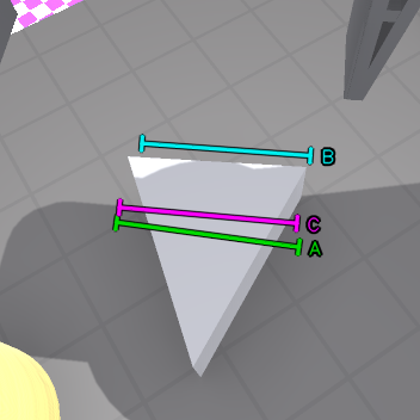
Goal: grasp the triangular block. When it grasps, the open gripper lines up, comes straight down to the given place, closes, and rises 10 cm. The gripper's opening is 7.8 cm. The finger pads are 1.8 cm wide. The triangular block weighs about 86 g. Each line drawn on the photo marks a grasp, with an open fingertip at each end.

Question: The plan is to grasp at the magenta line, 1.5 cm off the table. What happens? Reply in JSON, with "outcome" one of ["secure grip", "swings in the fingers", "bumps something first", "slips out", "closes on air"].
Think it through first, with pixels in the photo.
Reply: Open fingertips: (119, 207) and (296, 223)
Way in: clear.
The fingers overlap it by 1.4 cm from their tips.
Width at the pads: 6.6 cm
Once gripped, the pads press on it about 25° from head-on.
Weight: about 86 g
Center of mass: (212, 236), 1.0 cm horizontally from the middle of where it's gripped
The pads can hold that.
Answer: {"outcome": "secure grip"}
